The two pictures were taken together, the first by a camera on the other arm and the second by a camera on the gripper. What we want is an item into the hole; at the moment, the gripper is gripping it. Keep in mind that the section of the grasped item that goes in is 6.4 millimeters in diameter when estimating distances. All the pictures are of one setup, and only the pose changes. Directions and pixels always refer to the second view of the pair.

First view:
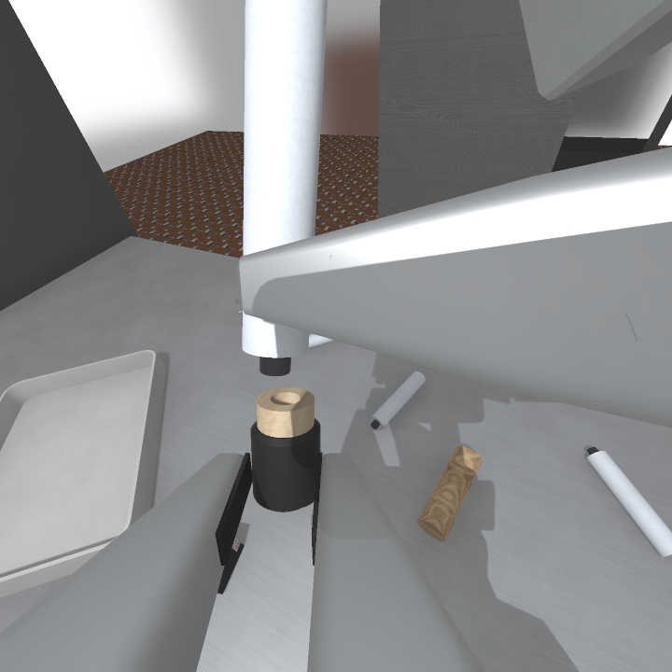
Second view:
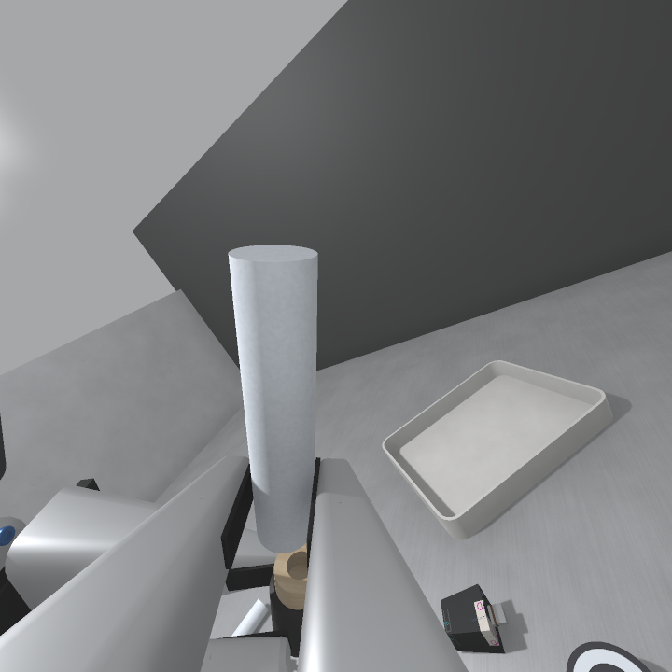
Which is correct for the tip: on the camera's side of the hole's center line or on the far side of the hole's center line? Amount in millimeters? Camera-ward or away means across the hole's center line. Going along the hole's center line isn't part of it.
2.0 mm to the far side

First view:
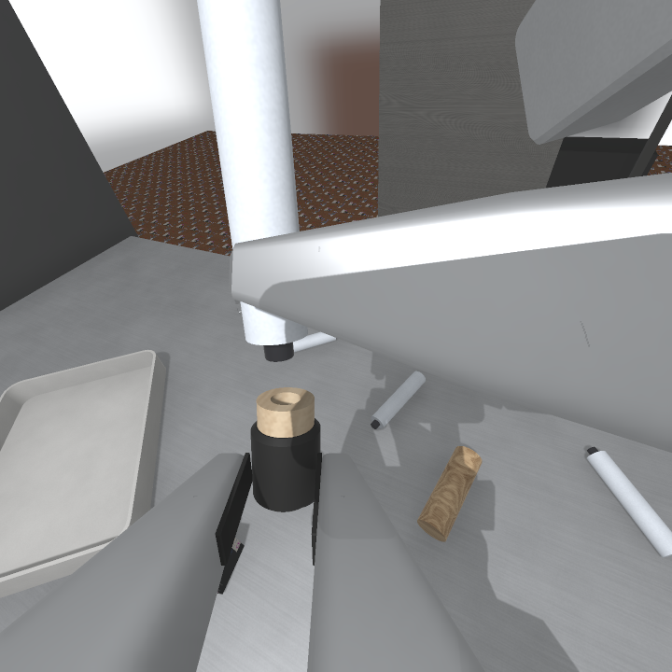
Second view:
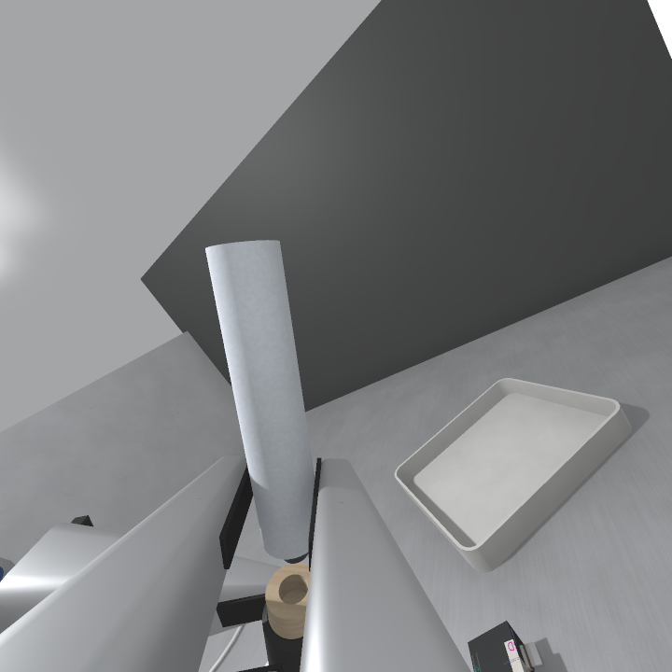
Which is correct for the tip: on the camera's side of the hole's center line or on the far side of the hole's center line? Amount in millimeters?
1.2 mm to the far side

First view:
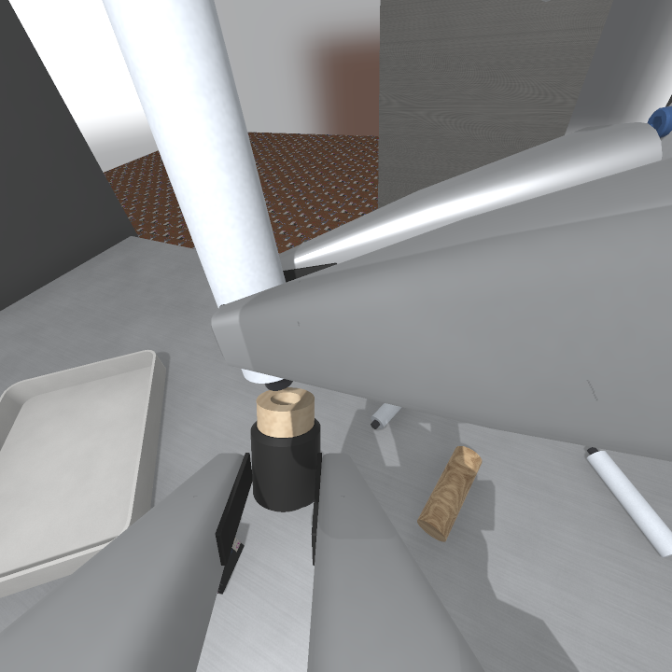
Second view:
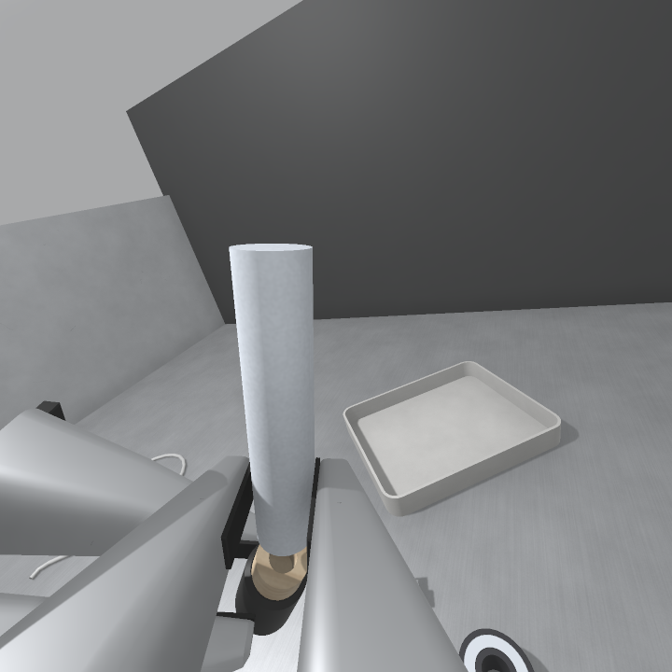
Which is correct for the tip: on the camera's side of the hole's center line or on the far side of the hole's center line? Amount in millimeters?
1.2 mm to the far side

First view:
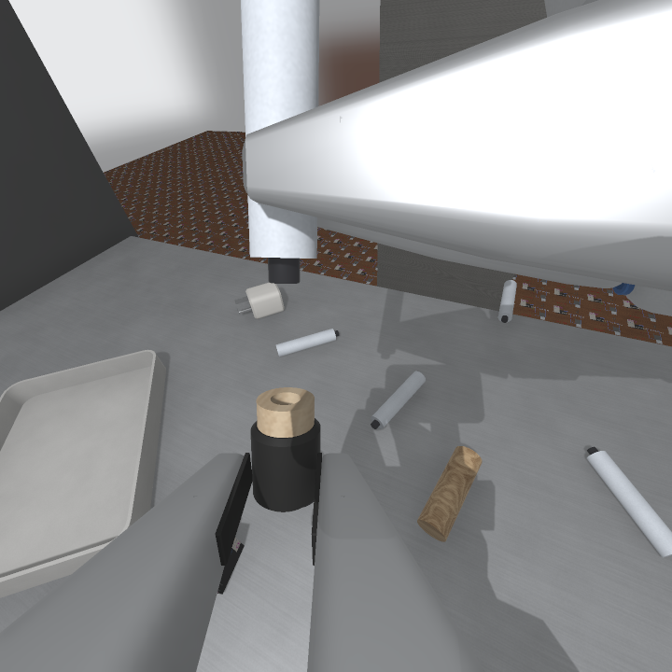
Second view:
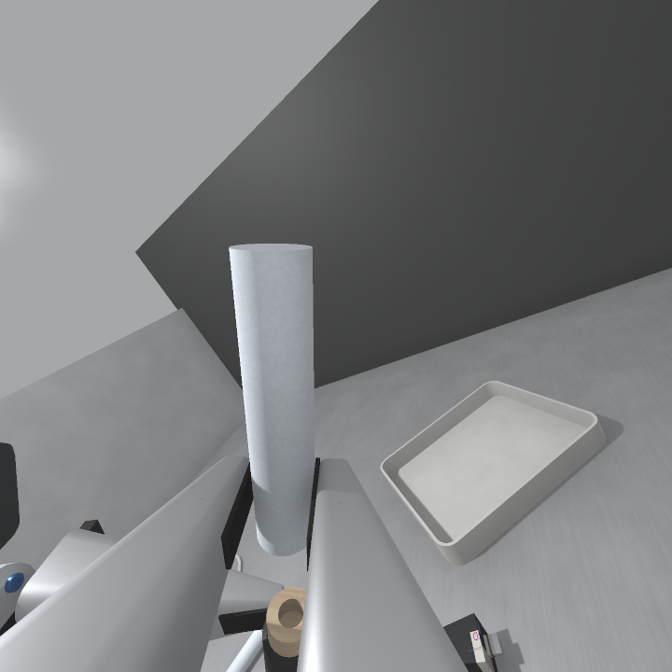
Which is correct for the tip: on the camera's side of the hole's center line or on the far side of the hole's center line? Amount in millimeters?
0.0 mm
